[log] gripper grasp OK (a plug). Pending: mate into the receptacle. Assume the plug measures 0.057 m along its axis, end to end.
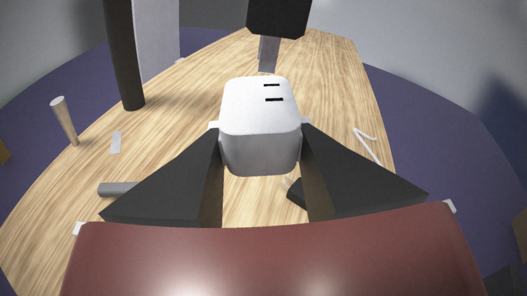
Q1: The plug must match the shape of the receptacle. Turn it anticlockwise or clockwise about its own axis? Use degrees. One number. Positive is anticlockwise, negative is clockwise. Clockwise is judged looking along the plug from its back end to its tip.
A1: 1

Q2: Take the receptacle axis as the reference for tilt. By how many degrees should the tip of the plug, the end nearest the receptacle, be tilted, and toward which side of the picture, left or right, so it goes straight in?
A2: 10° to the right

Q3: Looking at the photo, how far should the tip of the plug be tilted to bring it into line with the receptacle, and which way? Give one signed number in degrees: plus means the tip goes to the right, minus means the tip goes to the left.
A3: 10°

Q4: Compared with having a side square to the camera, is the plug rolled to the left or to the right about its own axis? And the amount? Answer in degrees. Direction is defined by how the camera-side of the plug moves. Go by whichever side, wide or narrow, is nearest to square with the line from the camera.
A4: Right, 6°

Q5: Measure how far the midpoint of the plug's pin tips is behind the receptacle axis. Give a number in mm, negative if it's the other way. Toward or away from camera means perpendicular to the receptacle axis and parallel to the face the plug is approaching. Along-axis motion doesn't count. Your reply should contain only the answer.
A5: 0.6

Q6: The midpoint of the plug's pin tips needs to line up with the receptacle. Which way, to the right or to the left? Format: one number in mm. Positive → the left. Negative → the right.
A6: -3.2

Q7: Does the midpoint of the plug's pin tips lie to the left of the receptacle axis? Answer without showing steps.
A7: Yes

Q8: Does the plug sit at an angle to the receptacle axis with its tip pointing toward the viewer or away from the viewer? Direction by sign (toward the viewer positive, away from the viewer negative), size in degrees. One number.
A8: 1

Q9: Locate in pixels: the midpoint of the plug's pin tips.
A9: (264, 66)

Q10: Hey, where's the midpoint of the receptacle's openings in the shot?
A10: (272, 91)

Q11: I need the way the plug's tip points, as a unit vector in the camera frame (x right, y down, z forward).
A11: [-0.15, 0.71, 0.69]

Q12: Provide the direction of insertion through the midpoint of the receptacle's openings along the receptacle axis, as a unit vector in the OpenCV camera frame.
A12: [0.02, 0.71, 0.70]

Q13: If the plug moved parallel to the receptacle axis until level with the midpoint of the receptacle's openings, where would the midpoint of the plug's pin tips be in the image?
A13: (265, 91)

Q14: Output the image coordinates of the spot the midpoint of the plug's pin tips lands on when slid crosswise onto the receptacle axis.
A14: (272, 66)

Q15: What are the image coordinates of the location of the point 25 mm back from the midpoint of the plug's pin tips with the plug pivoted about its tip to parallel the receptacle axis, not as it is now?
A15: (263, 5)

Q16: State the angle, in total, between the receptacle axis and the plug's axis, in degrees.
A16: 10°
